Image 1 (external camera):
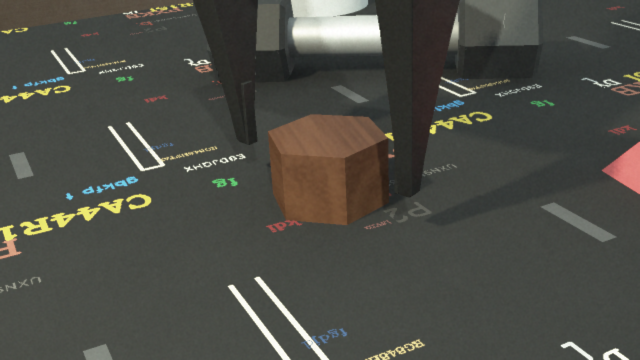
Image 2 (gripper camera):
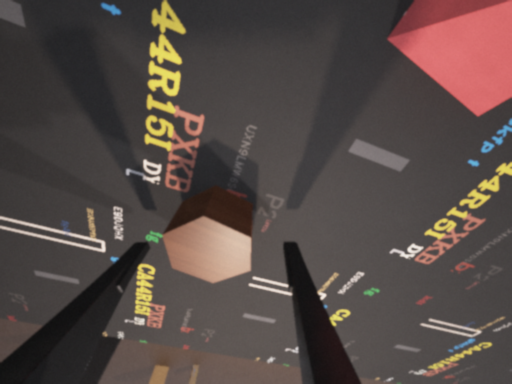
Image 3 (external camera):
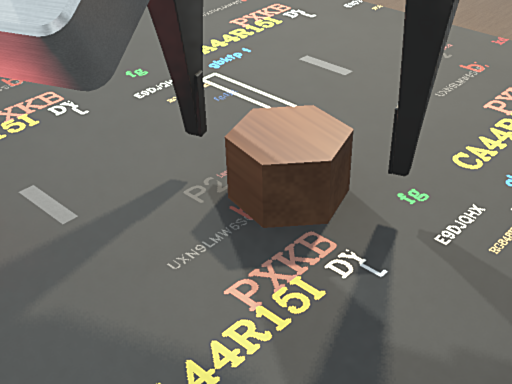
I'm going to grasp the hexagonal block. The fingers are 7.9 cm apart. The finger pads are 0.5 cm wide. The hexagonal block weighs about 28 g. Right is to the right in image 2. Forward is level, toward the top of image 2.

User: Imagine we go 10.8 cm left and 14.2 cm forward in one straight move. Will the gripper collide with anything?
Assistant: Yes.
